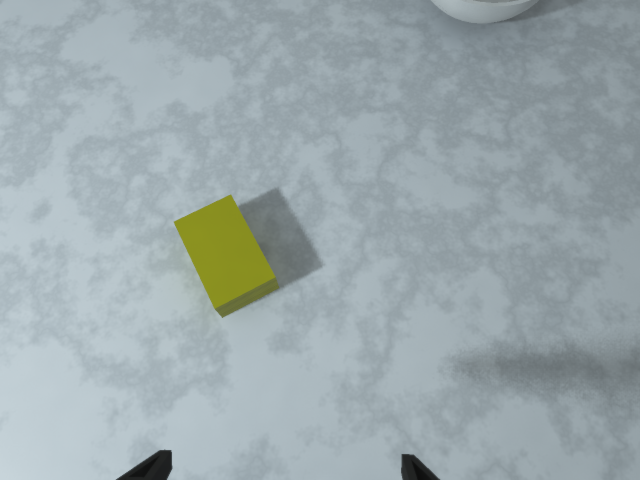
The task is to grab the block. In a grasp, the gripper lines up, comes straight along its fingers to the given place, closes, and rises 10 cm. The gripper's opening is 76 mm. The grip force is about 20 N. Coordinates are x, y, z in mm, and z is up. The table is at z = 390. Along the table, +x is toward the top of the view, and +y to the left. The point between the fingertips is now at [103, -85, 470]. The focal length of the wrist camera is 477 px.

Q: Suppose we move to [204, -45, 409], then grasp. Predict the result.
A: It slips out of the fingers as they lift.

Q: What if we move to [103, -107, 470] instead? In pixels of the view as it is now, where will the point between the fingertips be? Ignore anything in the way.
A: [353, 461]

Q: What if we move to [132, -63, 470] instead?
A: [226, 372]

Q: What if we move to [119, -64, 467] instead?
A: [228, 409]
